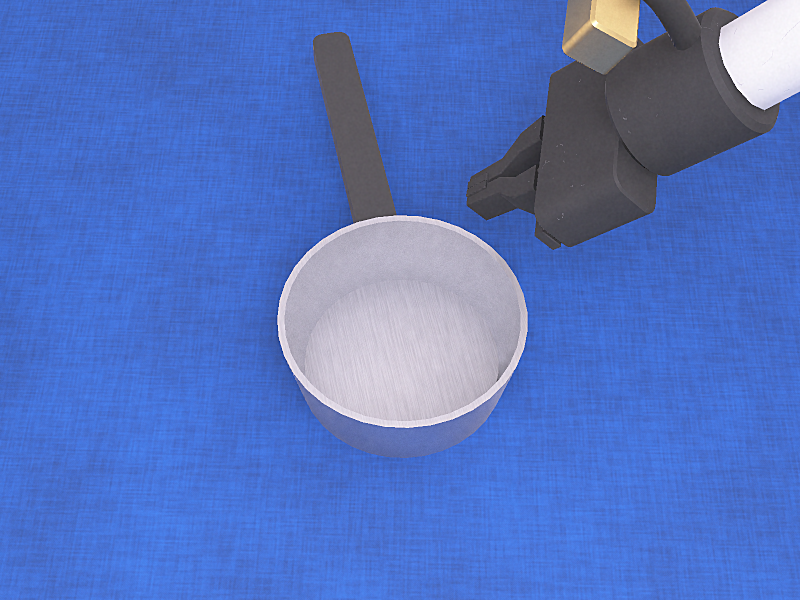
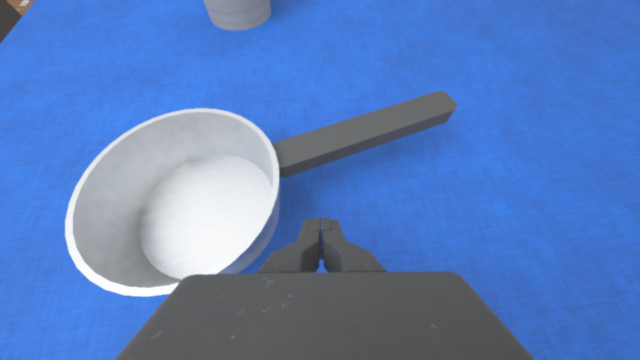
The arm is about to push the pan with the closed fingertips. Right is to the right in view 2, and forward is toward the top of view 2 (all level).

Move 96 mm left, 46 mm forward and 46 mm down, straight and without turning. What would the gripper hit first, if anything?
The pan
